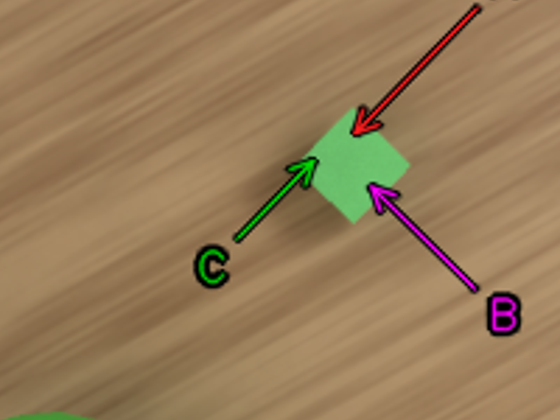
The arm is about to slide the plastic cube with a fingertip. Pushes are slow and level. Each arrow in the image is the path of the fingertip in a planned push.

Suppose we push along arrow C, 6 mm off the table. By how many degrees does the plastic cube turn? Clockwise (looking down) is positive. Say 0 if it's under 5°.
30
